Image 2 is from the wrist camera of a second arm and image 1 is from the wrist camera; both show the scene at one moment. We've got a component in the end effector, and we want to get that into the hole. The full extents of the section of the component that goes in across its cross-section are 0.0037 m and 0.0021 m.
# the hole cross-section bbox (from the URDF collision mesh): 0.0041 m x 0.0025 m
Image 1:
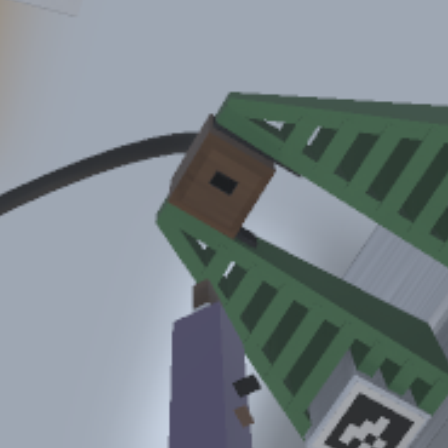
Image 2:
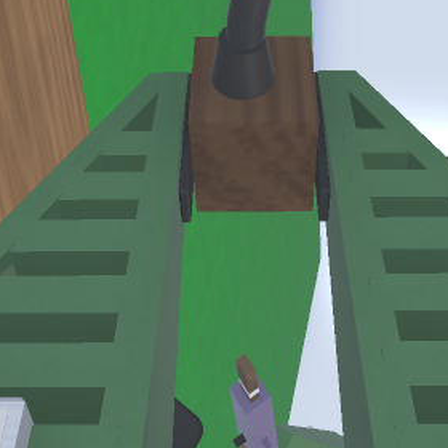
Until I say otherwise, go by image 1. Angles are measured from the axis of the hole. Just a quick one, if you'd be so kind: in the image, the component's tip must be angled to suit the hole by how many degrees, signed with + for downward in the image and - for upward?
+6°

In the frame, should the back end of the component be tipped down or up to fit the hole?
up

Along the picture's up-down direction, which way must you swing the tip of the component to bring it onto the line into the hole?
Downward

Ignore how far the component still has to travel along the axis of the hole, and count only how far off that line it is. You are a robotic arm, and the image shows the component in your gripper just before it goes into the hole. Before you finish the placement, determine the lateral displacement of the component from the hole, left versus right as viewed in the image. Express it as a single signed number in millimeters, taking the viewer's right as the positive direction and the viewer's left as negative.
-1.9 mm

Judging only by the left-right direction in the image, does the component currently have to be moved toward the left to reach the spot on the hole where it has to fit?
No

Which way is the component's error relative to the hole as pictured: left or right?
Left

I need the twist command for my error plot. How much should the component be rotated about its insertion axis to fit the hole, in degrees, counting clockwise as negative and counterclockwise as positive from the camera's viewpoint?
33°

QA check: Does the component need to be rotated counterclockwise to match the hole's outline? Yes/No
Yes

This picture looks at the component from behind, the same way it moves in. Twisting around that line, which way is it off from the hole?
Clockwise.

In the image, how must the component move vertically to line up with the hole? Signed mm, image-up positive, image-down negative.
-2.3 mm
